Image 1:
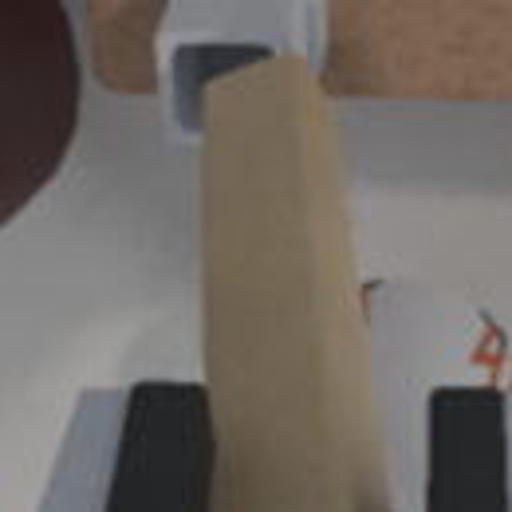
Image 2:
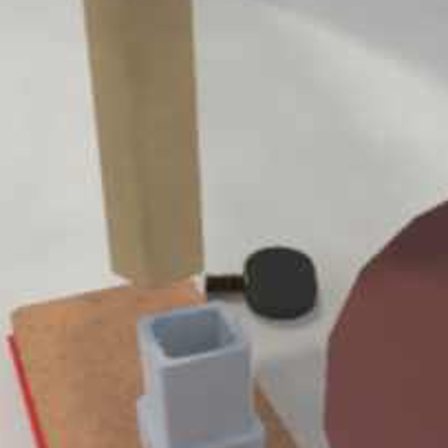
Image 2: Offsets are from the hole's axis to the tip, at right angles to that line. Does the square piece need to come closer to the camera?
Yes.
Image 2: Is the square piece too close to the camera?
No.
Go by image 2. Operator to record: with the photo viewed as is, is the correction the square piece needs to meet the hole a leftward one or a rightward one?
Rightward
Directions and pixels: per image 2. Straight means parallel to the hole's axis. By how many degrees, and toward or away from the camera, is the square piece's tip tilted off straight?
9 degrees, toward the camera.
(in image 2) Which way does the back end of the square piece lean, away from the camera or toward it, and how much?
Away from the camera, 9 degrees.
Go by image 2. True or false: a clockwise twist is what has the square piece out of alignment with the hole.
False
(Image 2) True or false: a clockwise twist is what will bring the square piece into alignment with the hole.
True
